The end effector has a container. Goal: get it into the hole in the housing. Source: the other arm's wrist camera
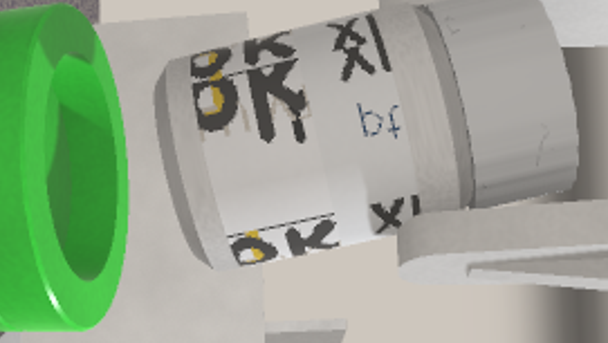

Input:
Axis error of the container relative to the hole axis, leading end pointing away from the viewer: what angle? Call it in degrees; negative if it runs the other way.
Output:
-3
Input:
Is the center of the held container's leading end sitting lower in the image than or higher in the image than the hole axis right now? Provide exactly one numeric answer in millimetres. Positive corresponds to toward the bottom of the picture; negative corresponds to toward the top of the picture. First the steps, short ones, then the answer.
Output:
Leading end at [180, 169], hole at [85, 166]
Gap along the axis ≈ 11.1 mm
Pushed straight in, it lands at [92, 174]
Its miss has a component of 9.3 px toward the bottom of the picture
Scale that way ≈ 8.24 px/mm
Offset = 9.3 / 8.24 = 1.1 mm
So: 1.1
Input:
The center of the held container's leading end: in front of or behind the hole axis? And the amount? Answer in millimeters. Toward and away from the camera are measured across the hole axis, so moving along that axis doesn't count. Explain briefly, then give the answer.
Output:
Leading end at [180, 169], hole at [85, 166]
Gap along the axis ≈ 11.1 mm
Pushed straight in, it lands at [92, 174]
Its miss has a component of 6.4 px away from the viewer
Scale that way ≈ 2.52 px/mm
Offset = 6.4 / 2.52 = 2.5 mm
So: 2.5 mm behind
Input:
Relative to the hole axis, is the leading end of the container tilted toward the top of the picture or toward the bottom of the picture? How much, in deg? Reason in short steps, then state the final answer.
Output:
Leading end at [180, 169]
30 mm back along its center line: [427, 112]
If it were straight, that would be at [434, 154]
The difference has a component of 42.5 px toward the top of the picture
At about 8.75 px/mm, that's 42.5 / 8.75 = 4.9 mm
Its back end leans asin(4.9 / 30) = 9° that way, so its leading end points toward the bottom of the picture
So: 9° down
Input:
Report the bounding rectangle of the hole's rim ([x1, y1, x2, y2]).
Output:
[44, 51, 117, 281]
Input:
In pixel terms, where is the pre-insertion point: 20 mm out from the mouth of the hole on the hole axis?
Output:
[250, 155]
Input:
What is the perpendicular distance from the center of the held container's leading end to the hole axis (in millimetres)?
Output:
2.8
